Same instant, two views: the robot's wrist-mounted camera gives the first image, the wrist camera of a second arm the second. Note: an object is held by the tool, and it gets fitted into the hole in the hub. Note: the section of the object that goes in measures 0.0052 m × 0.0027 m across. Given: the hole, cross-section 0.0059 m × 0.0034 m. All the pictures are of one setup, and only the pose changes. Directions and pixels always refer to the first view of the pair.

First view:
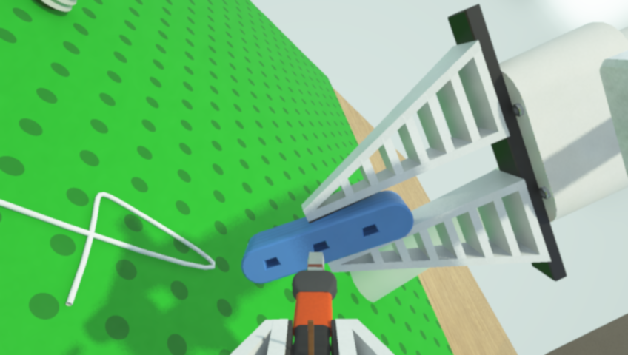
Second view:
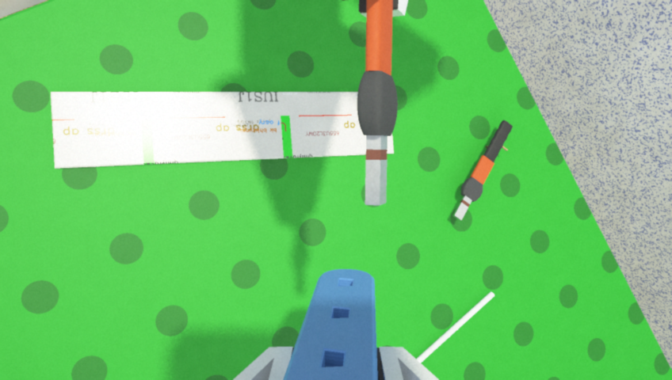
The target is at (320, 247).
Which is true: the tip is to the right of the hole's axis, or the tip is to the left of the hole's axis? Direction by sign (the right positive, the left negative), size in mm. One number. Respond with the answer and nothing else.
-2
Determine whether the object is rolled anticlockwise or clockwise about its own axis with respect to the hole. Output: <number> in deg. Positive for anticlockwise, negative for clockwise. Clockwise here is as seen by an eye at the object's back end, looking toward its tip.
-19
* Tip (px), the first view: (315, 255)
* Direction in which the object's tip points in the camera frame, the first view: [0.02, -0.24, 0.97]

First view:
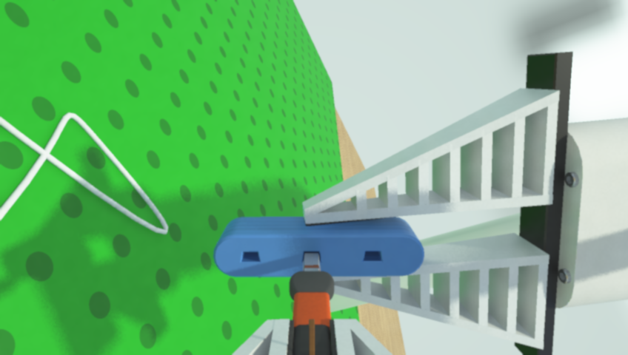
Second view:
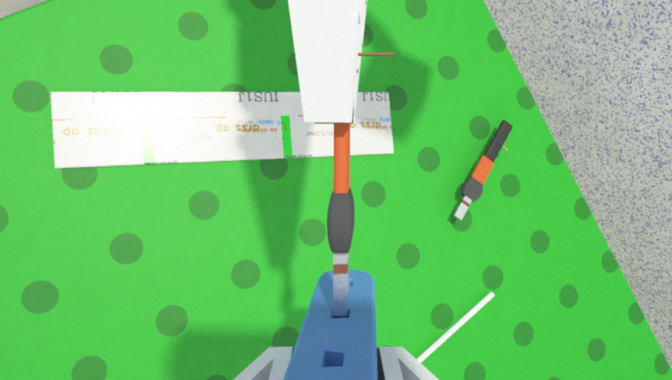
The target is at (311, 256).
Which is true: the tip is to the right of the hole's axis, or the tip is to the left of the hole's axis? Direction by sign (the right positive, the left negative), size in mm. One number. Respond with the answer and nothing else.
0
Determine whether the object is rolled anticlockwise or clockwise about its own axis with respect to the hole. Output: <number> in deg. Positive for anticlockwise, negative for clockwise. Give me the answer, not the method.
0
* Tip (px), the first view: (311, 257)
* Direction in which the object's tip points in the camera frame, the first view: [-0.01, -0.23, 0.97]
